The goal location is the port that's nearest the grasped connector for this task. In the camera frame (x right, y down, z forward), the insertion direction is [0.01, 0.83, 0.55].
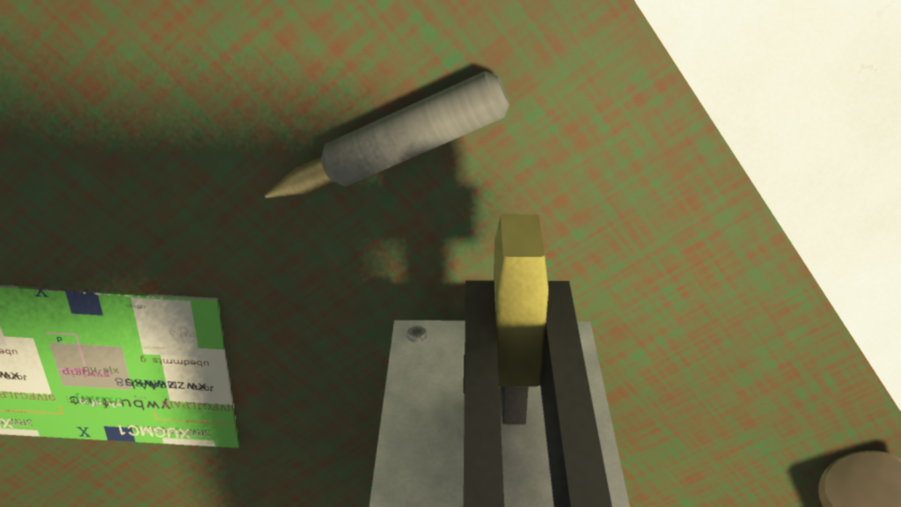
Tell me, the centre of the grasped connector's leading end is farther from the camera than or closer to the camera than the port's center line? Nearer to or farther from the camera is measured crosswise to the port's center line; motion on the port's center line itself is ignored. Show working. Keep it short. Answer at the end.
Tip at (512, 402), port at (475, 373)
Gap along the axis ≈ 0.2 mm
Pushed straight in, it lands at (512, 403)
Its miss has a component of 28.1 px closer to the camera
Scale that way ≈ 3.46 px/mm
Offset = 28.1 / 3.46 = 8.1 mm
So: closer
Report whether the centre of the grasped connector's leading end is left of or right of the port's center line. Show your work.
Tip at (512, 402), port at (475, 373)
Gap along the axis ≈ 0.2 mm
Pushed straight in, it lands at (512, 403)
Its miss has a component of 38.7 px right
Scale that way ≈ 4.92 px/mm
Offset = 38.7 / 4.92 = 7.9 mm
So: right
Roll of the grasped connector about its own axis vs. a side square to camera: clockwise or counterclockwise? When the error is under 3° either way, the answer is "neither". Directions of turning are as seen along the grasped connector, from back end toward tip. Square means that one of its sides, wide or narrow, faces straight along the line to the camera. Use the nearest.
counterclockwise
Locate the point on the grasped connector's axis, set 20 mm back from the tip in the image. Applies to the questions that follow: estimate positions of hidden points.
(516, 324)
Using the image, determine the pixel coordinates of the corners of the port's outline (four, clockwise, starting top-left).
(463, 353), (486, 354), (487, 394), (463, 394)
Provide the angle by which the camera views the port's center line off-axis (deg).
47
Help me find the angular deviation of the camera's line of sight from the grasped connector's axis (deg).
45
